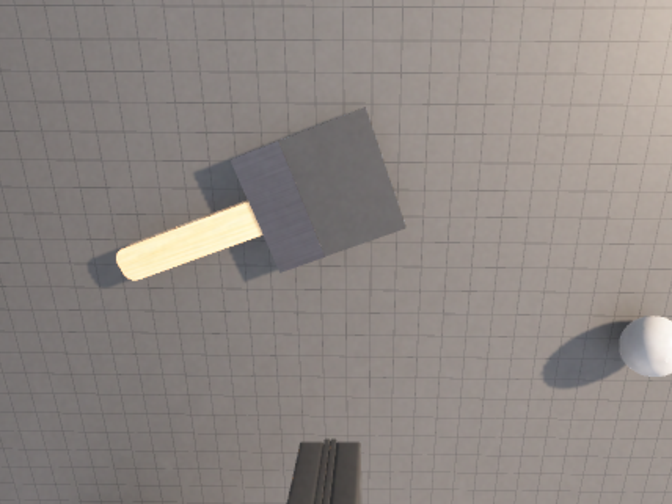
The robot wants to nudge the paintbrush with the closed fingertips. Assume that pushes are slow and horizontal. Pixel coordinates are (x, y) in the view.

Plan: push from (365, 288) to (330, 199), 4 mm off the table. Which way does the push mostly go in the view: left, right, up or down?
up

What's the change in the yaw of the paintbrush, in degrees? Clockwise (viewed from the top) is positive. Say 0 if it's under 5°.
-21
